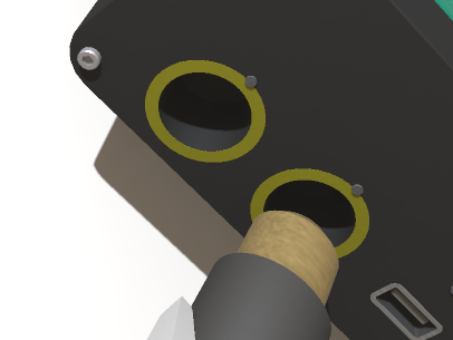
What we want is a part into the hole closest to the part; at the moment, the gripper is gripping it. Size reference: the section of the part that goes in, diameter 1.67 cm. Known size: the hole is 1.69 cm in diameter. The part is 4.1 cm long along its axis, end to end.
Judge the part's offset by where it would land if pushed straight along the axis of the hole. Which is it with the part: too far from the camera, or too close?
Too far from the camera, 2 mm.
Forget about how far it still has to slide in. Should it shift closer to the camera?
Yes
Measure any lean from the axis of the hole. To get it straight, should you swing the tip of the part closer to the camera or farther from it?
farther
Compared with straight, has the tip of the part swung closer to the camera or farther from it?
closer
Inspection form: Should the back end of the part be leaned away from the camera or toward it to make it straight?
The back end should be leaned 4° toward the camera.
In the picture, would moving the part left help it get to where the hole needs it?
No
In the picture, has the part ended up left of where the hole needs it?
Yes
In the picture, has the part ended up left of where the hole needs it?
Yes
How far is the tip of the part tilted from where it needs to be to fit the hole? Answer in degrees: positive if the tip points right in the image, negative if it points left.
+16°
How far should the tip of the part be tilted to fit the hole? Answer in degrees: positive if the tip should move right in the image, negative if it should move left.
-16°
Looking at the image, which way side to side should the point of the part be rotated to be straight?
Left
